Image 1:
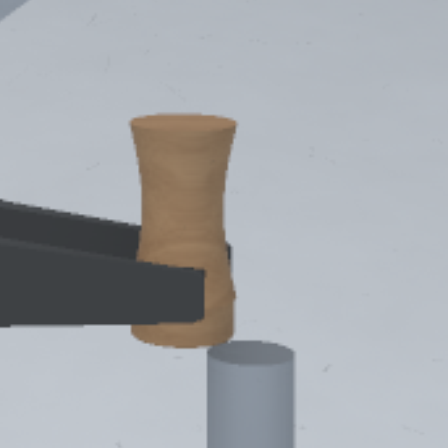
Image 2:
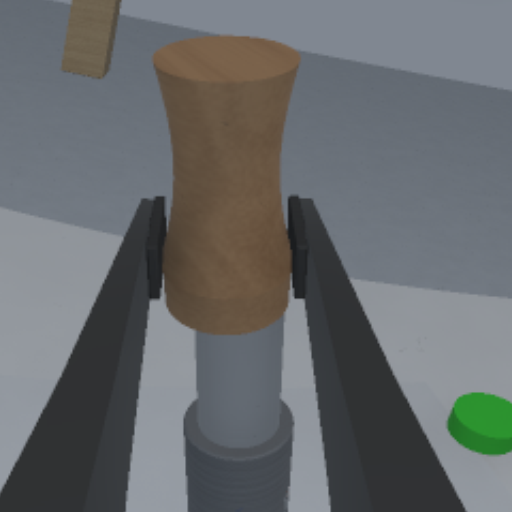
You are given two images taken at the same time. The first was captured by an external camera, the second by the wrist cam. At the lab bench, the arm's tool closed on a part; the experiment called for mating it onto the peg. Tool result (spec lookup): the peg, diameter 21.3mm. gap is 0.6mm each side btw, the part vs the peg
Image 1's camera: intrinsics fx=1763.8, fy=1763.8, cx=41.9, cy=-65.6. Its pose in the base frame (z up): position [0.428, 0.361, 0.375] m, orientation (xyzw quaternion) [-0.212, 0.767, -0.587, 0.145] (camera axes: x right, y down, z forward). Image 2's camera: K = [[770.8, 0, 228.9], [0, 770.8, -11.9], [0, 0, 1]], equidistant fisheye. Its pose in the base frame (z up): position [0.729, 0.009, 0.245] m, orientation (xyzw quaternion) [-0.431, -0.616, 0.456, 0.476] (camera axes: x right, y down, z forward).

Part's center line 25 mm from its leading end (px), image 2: (226, 193)
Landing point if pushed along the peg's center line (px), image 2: (227, 307)
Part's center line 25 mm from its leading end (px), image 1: (182, 233)
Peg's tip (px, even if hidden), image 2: (239, 260)
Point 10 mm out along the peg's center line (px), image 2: (239, 223)
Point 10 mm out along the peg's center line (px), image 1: (251, 312)
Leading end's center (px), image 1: (182, 333)
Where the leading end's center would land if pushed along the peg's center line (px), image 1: (182, 342)
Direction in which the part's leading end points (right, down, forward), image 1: [0.00, 1.00, 0.05]

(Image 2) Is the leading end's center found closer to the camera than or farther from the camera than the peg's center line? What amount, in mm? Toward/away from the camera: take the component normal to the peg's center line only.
18 mm closer

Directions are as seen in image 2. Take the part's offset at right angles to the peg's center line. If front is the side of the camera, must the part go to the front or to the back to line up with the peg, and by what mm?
To the back, 18 mm.
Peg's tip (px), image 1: (251, 352)
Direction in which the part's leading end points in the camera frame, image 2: [0.00, 0.97, 0.23]
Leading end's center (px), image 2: (227, 298)

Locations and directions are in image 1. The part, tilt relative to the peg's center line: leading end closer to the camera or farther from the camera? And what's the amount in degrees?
0 degrees

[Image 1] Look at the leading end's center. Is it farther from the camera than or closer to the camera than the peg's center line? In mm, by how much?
7 mm farther

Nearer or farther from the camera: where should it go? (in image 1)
nearer
